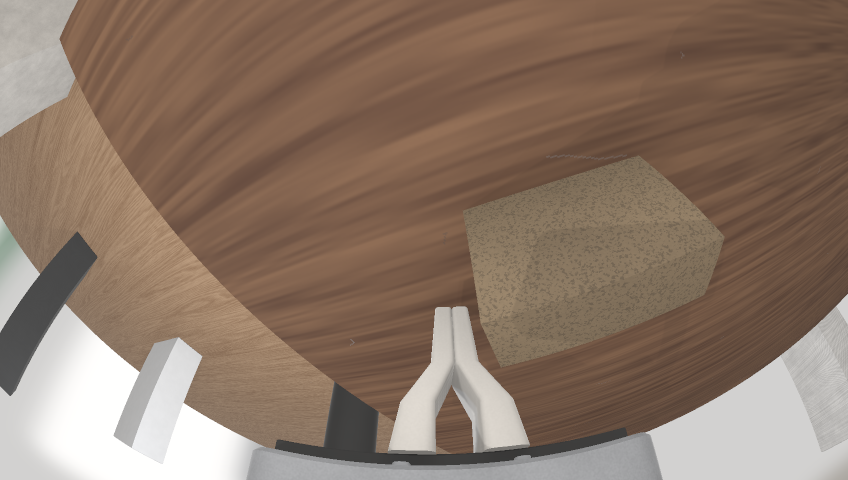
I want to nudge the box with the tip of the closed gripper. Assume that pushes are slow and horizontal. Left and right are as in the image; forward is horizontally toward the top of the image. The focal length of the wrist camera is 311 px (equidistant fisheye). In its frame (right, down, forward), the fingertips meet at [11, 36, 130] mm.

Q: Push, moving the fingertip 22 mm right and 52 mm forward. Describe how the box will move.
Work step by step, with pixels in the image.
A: The push goes from [450, 323] to [524, 224].
In the image, it goes mostly up.
The center of mass is at [585, 250]. Projected to the push's height, it's at [567, 219].
The push's line passes left of the center of mass.
Pushing up, left of the center of mass, turns it clockwise.
Answer: It slides, and turns clockwise by about 35° (seen from above).

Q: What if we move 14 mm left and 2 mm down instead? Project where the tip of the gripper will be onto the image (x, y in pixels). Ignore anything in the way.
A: [416, 319]
